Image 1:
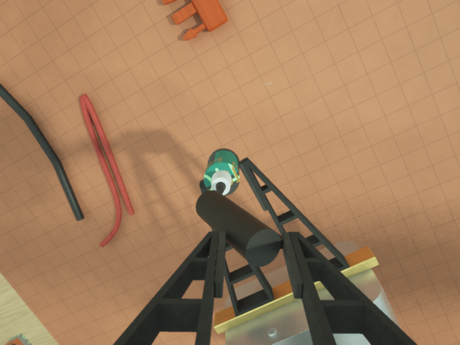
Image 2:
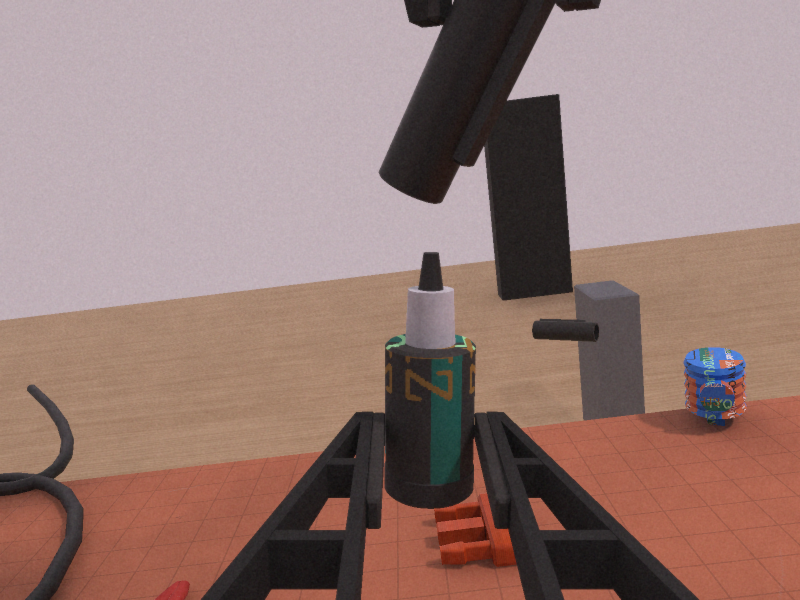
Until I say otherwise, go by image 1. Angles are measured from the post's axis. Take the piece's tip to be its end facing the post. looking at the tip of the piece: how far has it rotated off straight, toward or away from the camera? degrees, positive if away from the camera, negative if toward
+5°
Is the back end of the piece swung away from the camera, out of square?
No
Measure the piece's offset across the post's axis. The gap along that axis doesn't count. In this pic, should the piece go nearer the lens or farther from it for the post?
Nearer
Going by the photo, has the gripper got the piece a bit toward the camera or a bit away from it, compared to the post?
A bit away from the camera, 2.1 mm.
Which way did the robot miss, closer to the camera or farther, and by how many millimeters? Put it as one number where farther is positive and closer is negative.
+2.1 mm
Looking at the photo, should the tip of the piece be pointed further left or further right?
It should be pointed further right.
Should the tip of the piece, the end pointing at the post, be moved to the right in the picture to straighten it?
Yes
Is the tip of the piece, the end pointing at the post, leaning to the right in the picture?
No
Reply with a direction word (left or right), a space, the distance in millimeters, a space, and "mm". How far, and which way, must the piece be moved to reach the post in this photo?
right 3.3 mm
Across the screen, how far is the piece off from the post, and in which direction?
3.3 mm to the left
